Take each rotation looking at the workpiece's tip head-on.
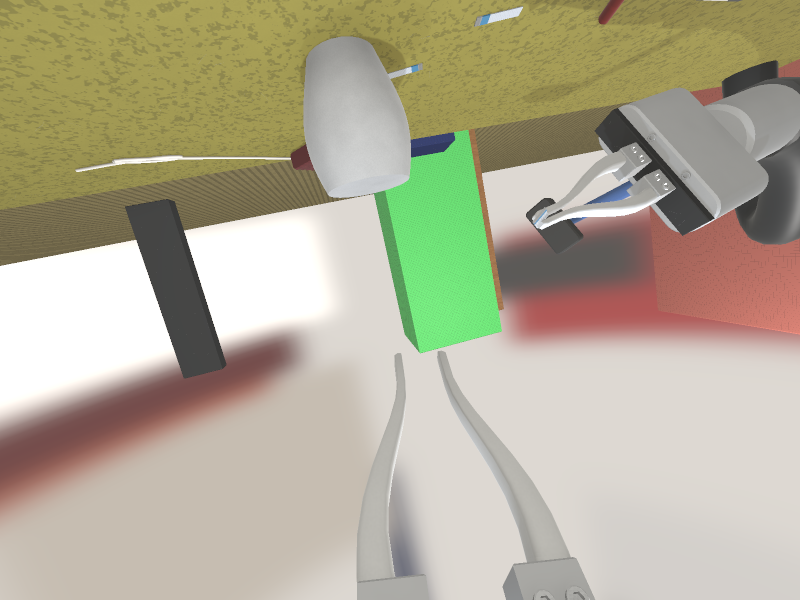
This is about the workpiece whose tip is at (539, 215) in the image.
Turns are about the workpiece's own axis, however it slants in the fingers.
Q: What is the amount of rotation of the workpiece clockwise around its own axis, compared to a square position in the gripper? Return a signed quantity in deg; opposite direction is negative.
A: -17
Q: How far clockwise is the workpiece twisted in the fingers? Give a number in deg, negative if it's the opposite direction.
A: -17
